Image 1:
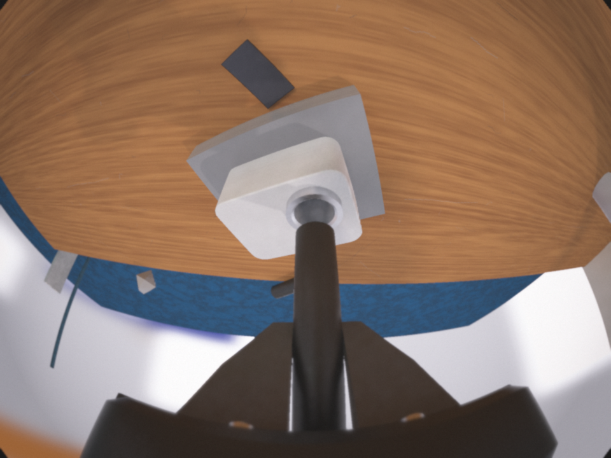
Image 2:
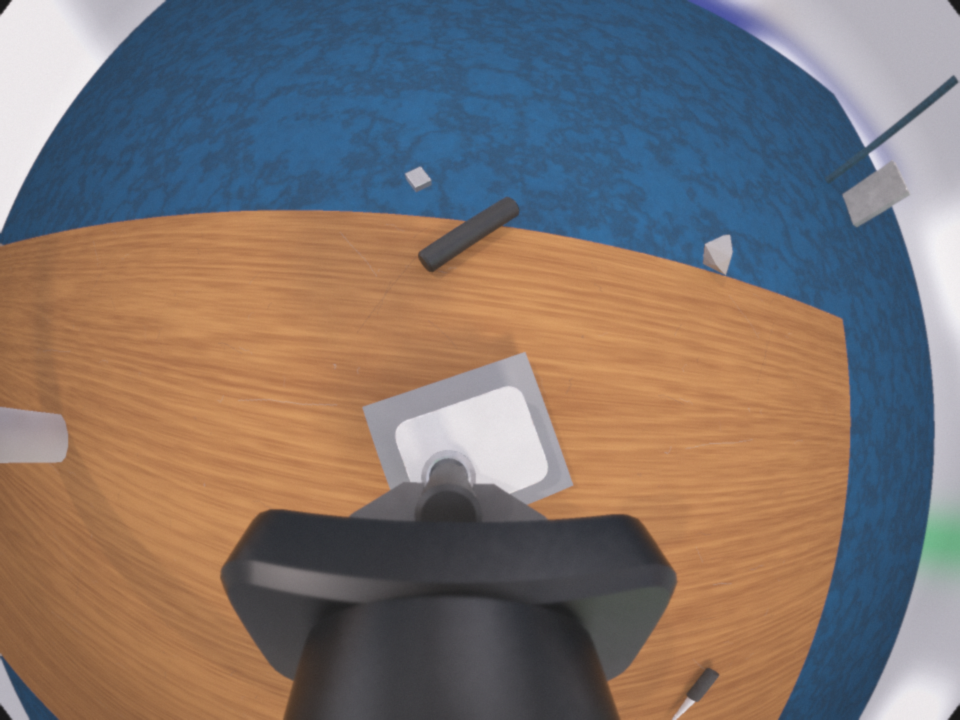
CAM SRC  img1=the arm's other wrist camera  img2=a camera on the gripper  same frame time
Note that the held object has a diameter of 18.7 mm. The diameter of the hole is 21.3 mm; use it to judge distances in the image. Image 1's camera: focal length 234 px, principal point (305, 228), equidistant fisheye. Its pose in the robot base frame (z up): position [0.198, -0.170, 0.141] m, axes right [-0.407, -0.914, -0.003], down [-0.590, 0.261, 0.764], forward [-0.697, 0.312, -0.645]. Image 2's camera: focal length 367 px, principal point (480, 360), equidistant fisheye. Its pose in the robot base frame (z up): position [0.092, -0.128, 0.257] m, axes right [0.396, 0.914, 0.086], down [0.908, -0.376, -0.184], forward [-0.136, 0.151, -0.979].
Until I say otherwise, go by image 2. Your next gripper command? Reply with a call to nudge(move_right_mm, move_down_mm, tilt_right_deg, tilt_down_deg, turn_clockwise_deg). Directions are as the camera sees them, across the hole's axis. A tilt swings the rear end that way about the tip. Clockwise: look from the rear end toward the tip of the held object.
nudge(0.0, -0.1, 0, 2, 0)
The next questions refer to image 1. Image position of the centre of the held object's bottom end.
(314, 231)
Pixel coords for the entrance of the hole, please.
(314, 215)
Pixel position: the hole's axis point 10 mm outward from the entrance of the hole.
(314, 230)
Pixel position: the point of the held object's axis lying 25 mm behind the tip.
(316, 277)
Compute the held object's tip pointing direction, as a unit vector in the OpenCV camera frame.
[0.00, -0.78, 0.62]
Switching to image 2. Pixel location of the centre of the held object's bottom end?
(448, 480)
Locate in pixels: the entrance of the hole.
(448, 477)
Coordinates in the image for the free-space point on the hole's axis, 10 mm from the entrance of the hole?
(448, 480)
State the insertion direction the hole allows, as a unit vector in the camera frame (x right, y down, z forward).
[-0.09, 0.18, 0.98]
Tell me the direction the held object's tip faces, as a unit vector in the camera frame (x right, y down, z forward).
[-0.08, 0.21, 0.97]
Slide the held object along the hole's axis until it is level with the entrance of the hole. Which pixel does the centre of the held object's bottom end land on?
(448, 478)
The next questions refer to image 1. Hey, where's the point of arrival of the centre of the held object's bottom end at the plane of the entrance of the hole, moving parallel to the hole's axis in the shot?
(314, 215)
